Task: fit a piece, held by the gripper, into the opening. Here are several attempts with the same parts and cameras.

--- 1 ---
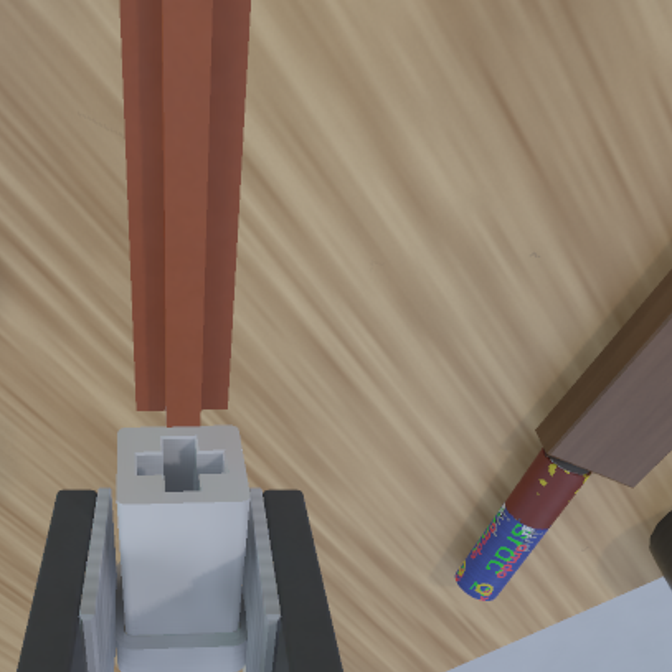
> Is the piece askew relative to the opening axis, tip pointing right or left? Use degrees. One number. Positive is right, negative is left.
0
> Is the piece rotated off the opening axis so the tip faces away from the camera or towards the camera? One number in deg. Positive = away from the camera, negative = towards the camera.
0
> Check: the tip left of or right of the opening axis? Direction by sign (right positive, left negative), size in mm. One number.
0.0
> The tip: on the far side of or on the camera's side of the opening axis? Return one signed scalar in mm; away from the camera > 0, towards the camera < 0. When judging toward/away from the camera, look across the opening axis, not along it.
0.0
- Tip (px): (181, 401)
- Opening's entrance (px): (180, 462)
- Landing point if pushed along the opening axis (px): (180, 462)
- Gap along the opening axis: 8.7 mm

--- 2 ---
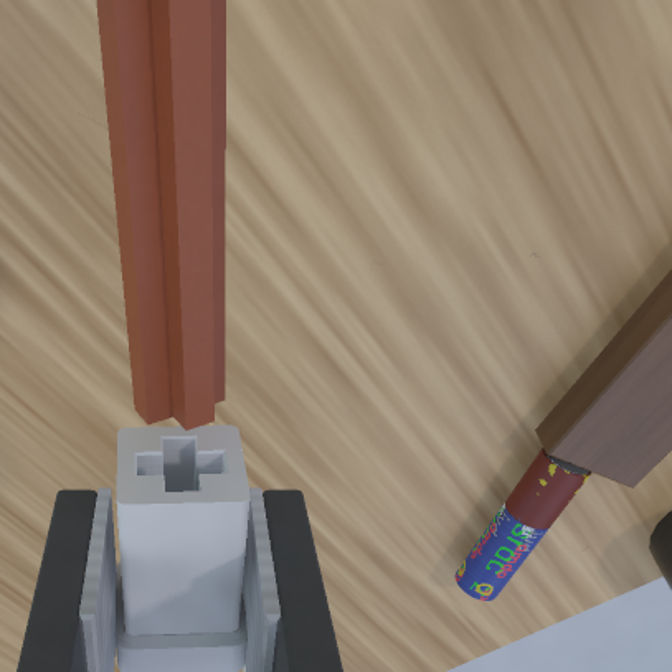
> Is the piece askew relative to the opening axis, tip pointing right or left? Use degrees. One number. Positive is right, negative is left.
3
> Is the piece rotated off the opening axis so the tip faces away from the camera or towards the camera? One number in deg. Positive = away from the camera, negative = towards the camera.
0
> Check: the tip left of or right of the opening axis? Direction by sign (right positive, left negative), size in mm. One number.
-0.1
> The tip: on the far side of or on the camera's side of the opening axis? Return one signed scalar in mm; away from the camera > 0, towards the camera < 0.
3.9
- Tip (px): (180, 405)
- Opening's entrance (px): (180, 462)
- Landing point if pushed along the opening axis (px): (179, 444)
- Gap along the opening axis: 5.7 mm

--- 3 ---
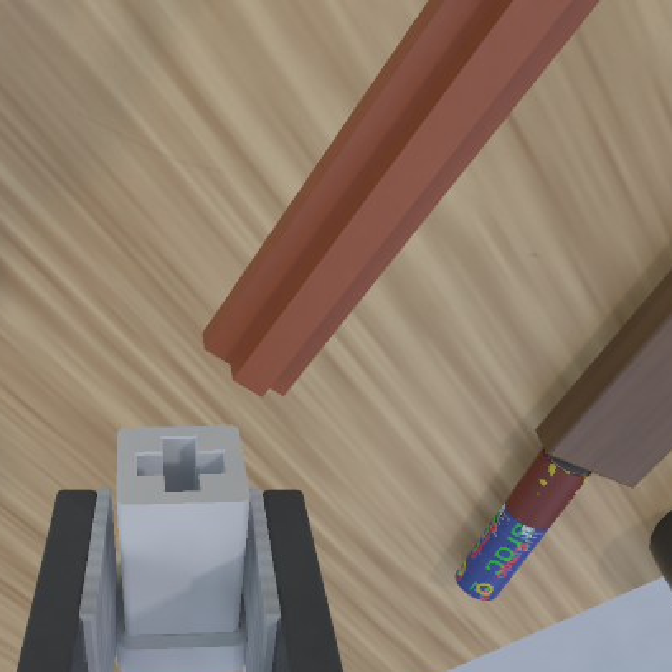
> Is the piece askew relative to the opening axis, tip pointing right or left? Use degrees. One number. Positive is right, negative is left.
-32
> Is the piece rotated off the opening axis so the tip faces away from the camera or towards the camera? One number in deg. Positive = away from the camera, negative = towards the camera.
-5
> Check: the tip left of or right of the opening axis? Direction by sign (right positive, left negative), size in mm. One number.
6.8
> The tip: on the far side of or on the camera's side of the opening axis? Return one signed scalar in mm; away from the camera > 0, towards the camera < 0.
-1.8
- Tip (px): (243, 364)
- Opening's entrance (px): (180, 462)
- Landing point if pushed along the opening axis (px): (235, 473)
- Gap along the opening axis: 14.6 mm
